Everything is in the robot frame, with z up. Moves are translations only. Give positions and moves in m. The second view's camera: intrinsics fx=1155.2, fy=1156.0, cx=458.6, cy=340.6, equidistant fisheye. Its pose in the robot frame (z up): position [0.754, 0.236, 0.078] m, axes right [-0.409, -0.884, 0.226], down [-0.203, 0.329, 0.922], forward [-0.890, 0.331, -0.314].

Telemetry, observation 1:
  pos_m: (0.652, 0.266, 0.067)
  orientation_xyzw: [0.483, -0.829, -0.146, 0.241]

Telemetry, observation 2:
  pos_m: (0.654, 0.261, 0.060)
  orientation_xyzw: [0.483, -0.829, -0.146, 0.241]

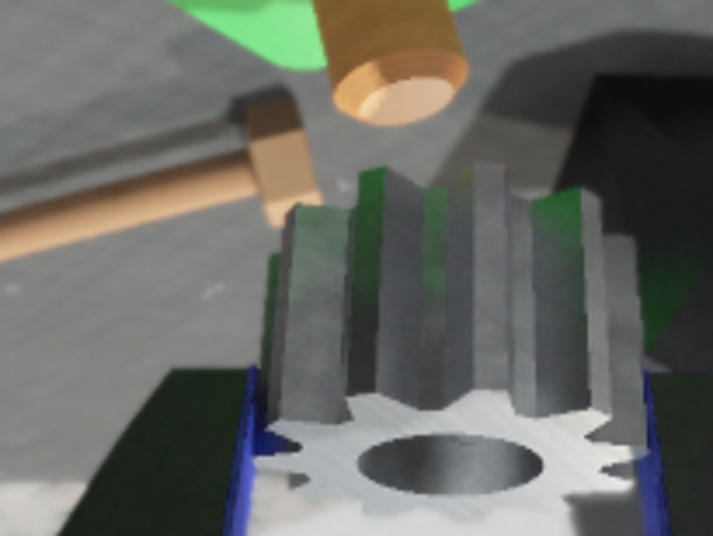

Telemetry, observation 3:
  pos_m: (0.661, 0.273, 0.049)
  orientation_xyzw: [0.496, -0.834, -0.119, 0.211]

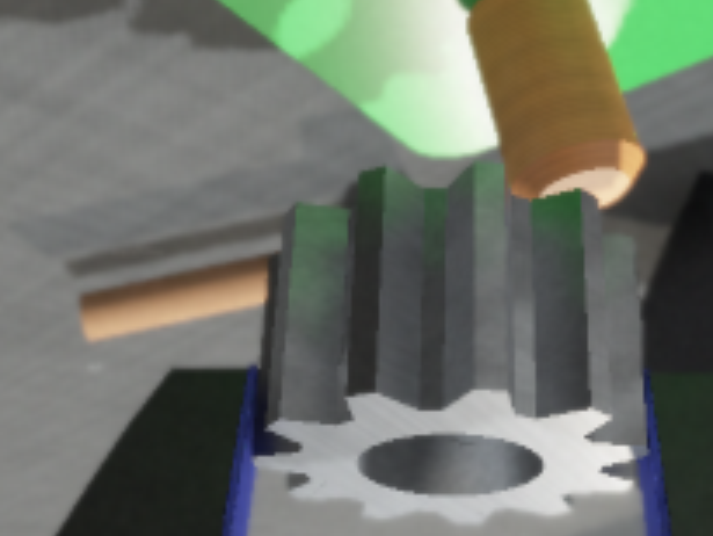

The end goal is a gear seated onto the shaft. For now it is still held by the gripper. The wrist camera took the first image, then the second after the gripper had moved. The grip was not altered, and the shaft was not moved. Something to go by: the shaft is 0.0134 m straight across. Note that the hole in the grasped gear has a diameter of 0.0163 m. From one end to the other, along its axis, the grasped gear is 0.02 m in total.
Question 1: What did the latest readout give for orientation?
[0.496, -0.834, -0.119, 0.211]
